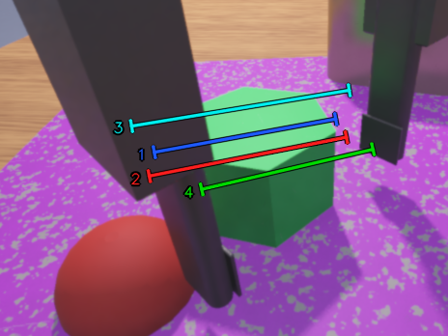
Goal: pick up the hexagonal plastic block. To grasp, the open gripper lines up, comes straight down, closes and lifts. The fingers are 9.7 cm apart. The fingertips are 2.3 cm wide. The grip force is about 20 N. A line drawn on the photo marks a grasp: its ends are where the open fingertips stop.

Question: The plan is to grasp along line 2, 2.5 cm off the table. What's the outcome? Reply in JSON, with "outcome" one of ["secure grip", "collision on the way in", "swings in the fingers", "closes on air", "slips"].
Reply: {"outcome": "secure grip"}
